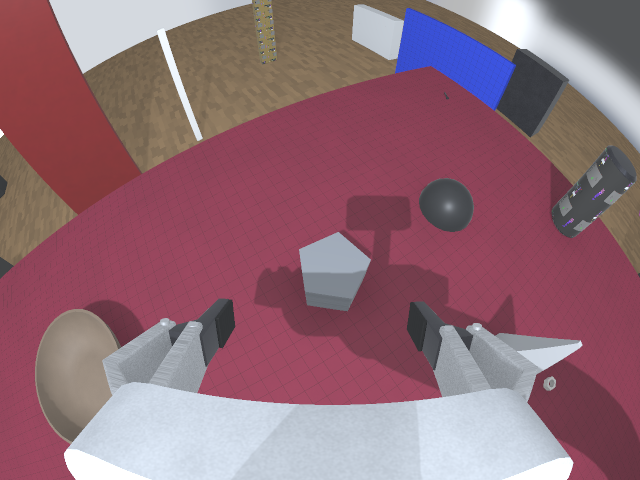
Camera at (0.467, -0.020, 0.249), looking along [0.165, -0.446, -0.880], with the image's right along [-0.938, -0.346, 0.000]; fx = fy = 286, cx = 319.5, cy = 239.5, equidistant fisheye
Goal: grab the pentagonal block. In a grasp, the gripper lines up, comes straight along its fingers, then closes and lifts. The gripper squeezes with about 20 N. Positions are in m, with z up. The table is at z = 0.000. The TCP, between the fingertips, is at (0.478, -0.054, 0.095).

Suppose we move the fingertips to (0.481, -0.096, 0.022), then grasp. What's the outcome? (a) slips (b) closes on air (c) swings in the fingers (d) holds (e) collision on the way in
d

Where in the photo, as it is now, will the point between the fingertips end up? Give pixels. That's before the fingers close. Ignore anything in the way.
(334, 288)

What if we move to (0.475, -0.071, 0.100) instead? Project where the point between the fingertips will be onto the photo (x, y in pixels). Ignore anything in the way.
(337, 288)

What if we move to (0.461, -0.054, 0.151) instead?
(366, 297)

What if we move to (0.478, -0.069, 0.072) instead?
(329, 303)

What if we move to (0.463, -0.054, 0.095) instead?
(347, 325)
